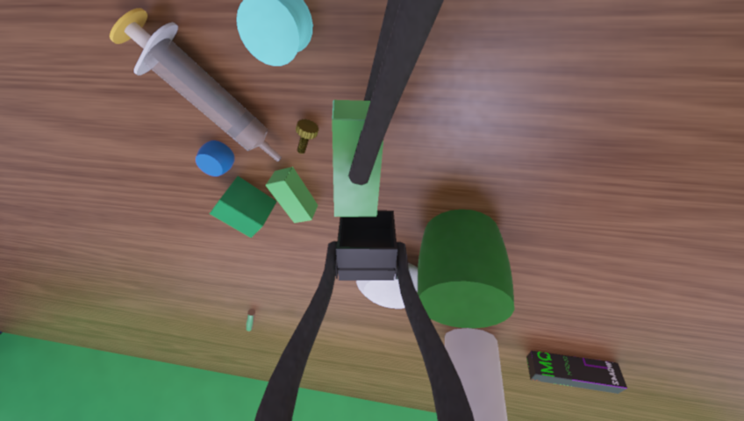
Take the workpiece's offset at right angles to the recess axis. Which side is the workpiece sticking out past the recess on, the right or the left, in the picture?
left
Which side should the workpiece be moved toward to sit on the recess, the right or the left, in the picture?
right
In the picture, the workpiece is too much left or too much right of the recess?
Too much left
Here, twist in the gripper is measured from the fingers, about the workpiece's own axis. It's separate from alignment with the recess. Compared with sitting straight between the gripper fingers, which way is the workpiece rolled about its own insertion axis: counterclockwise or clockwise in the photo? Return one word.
counterclockwise
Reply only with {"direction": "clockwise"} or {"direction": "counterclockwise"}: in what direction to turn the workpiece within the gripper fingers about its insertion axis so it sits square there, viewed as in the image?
{"direction": "clockwise"}
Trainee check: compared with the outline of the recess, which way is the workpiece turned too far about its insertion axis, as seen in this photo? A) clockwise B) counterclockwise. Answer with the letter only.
B
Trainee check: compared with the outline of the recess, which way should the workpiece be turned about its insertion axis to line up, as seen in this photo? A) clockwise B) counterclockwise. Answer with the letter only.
A
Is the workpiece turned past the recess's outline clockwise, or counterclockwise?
counterclockwise
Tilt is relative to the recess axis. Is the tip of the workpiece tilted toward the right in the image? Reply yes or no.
no
